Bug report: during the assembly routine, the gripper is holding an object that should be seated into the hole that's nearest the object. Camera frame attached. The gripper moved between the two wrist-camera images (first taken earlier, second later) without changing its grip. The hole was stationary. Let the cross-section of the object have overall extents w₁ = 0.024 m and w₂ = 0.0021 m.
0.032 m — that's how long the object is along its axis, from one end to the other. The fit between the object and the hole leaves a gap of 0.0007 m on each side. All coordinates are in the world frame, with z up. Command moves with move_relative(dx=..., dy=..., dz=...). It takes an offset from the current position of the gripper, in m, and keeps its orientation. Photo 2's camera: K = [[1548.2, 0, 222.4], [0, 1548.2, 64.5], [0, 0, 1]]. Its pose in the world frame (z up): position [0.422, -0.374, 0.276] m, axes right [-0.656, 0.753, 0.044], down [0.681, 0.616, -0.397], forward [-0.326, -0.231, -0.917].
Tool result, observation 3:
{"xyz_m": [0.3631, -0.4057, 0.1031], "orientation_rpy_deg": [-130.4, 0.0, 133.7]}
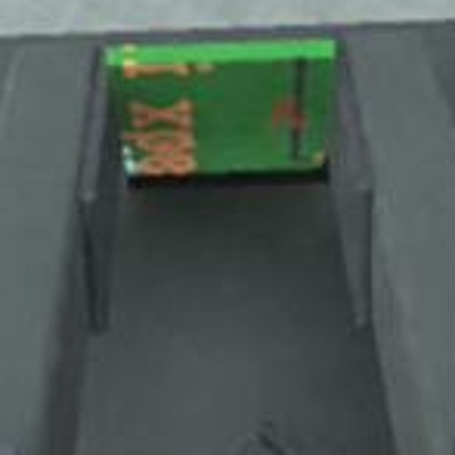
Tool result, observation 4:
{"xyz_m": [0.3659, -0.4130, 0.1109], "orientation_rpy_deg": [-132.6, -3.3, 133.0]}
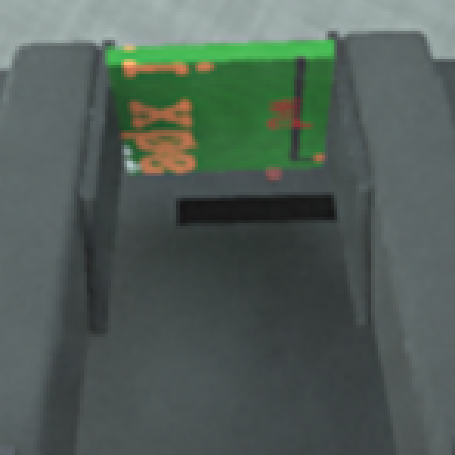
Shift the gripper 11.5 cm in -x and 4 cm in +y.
move_relative(dx=-0.1150, dy=0.0400, dz=0.0000)

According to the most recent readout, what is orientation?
[-132.6, -3.3, 133.0]

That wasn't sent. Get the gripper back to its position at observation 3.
move_relative(dx=-0.0028, dy=0.0073, dz=-0.0078)
